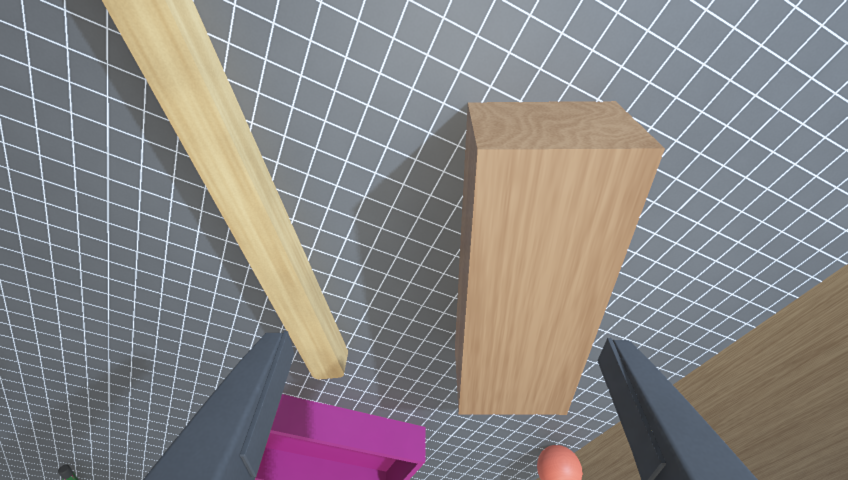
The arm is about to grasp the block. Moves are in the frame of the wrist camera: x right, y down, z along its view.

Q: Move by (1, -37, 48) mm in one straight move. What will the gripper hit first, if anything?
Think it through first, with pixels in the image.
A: Path of the gripper's tip: (446, 345) to (441, 221)
Height above the table: 93 mm to 33 mm
After 50 mm, a finger hits the block at (563, 229).
Answer: The block

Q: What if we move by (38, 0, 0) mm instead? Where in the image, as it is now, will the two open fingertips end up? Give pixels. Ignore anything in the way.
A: (429, 342) and (739, 349)

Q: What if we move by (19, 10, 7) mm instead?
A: (362, 369) and (655, 375)
